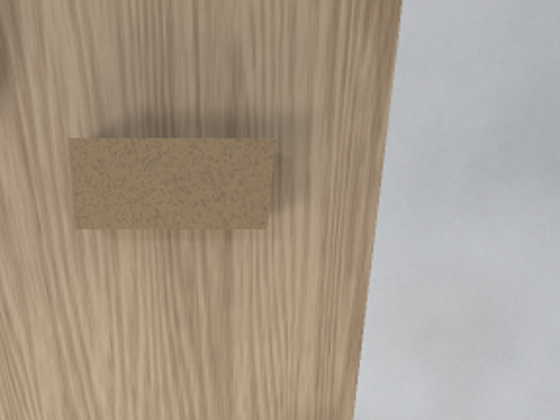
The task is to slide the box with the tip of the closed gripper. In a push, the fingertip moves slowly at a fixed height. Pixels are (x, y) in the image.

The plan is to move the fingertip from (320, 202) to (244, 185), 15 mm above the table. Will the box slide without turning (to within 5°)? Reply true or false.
true
